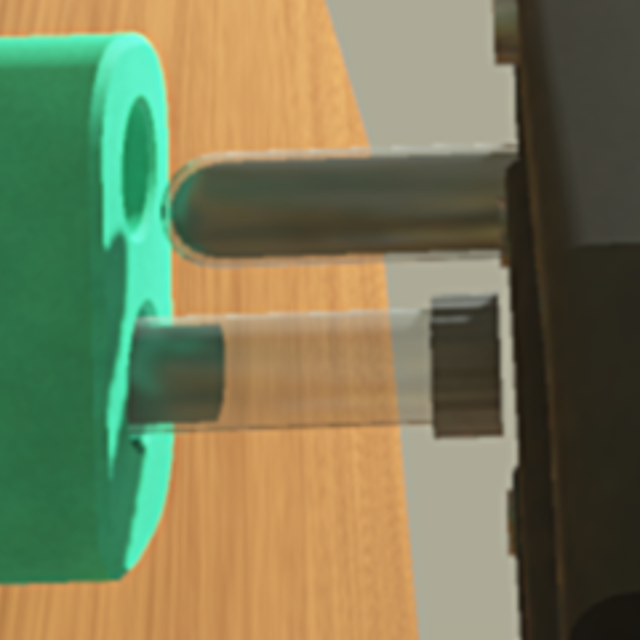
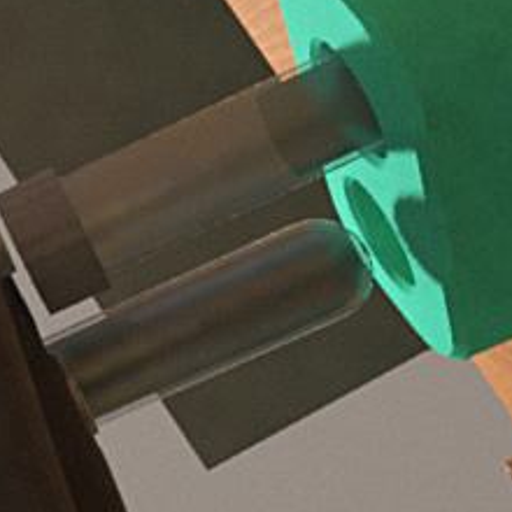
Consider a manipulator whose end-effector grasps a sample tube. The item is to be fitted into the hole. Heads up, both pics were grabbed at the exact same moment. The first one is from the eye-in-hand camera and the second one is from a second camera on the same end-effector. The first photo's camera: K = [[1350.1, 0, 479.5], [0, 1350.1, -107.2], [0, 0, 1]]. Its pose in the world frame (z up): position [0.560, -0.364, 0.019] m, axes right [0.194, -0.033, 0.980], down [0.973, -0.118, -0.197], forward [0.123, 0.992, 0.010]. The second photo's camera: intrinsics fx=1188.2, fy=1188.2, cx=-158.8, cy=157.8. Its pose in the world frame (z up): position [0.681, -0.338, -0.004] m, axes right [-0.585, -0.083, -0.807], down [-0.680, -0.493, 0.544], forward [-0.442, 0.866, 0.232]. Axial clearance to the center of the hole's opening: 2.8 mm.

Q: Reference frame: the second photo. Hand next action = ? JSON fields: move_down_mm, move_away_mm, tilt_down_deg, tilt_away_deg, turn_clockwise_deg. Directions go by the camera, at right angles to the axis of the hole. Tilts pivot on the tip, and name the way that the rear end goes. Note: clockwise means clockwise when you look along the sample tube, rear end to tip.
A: {"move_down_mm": -0.7, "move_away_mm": 4.8, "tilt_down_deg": 0, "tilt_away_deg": 0, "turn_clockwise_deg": 0}
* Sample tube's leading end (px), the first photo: (162,211)
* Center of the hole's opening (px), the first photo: (140,168)
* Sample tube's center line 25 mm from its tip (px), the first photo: (448,202)
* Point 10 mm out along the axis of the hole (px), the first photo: (251,164)
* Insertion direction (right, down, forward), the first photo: [-1.00, 0.03, 0.00]
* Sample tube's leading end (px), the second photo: (365,249)
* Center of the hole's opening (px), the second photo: (378,234)
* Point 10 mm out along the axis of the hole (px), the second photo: (283,277)
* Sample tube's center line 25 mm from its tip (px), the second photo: (122,358)
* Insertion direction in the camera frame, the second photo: [0.89, -0.44, -0.13]
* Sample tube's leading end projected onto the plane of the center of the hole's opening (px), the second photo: (392,236)
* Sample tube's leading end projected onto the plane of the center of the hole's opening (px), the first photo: (131,212)
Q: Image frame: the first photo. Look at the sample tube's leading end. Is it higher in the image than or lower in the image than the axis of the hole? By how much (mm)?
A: Lower, 4 mm
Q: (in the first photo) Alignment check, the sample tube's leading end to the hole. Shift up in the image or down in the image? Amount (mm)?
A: Up, 4 mm
